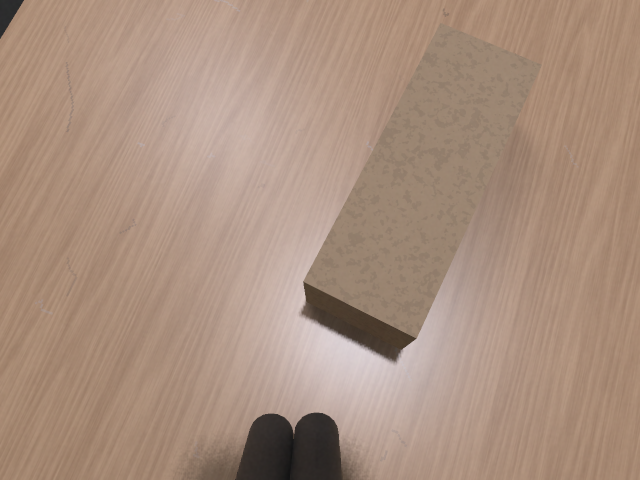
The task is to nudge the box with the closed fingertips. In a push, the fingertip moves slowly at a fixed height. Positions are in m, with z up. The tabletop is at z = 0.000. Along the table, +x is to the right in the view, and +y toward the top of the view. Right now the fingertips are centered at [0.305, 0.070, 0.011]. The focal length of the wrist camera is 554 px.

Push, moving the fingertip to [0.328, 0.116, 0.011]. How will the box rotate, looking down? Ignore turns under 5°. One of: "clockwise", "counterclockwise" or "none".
none
